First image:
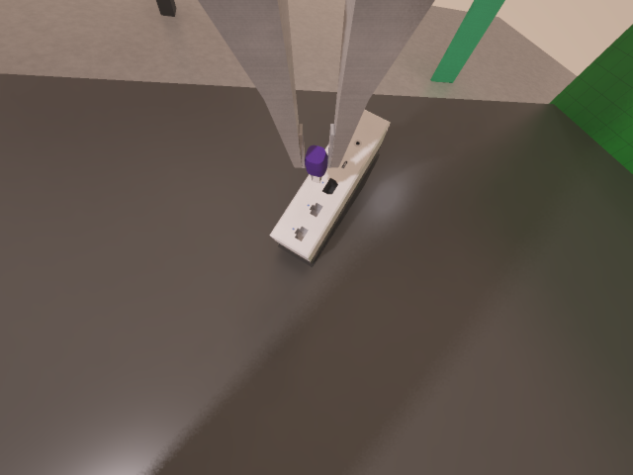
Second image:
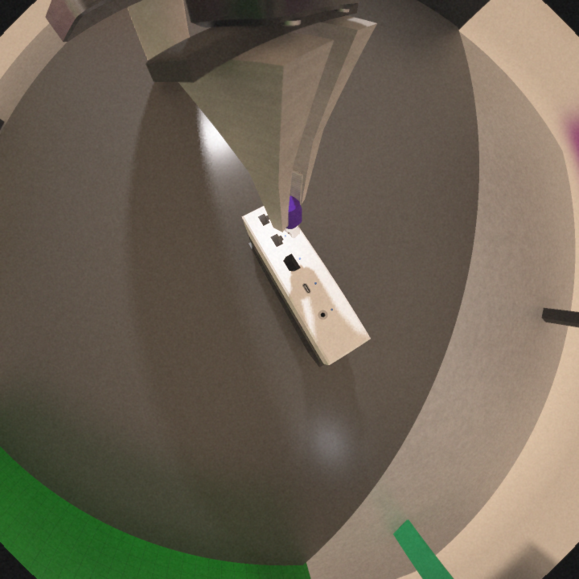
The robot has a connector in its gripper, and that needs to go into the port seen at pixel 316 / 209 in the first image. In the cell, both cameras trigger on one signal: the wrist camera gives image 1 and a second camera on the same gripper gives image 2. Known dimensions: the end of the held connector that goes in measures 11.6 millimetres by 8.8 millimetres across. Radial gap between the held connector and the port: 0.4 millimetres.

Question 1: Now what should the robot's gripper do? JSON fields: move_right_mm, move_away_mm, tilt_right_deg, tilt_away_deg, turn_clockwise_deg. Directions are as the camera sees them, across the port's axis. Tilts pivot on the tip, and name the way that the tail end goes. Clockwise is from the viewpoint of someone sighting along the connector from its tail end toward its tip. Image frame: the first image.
{"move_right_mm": -3.3, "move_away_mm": -17.0, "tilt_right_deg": 2, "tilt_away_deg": 3, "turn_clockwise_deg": 13}
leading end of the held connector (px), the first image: (318, 175)
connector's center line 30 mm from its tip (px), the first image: (315, 157)
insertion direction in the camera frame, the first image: [0.03, 0.19, 0.98]
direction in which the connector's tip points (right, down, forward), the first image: [0.06, 0.14, 0.99]
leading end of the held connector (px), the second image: (291, 231)
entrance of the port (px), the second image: (276, 240)
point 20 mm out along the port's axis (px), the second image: (275, 229)
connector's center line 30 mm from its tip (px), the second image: (289, 207)
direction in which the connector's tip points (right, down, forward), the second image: [0.06, 0.33, 0.94]
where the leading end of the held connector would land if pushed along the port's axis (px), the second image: (292, 250)
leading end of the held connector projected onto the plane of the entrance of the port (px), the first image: (318, 192)
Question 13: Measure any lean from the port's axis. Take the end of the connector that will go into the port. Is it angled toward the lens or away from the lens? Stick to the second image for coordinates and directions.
Toward the lens
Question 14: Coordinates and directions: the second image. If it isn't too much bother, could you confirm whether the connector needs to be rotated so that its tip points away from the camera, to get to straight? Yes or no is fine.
Yes
